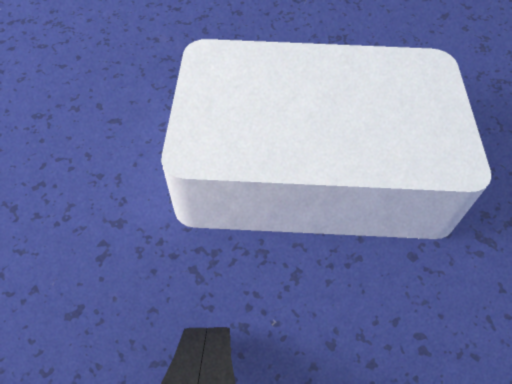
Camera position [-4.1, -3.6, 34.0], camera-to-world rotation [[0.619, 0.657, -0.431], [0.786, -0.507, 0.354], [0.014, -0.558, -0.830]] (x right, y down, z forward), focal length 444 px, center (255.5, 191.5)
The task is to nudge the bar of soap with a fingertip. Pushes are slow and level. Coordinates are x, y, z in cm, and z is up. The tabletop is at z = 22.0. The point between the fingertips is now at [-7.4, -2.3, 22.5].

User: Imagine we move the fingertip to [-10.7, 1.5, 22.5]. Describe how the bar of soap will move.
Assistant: It slides, and turns clockwise by about 10° (seen from above).
